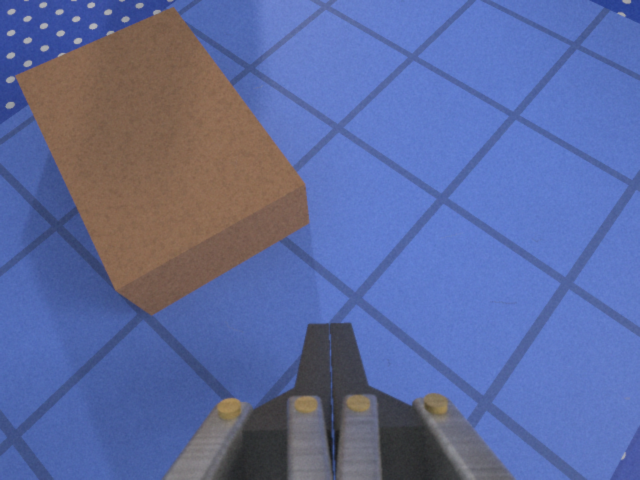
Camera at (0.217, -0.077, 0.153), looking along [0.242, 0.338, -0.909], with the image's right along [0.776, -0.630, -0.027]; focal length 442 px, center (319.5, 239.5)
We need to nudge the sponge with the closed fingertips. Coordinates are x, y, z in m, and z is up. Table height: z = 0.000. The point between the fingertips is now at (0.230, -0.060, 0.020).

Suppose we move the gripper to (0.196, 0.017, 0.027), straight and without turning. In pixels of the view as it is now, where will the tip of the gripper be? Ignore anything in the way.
(93, 237)

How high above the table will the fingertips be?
0.027 m

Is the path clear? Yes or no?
No
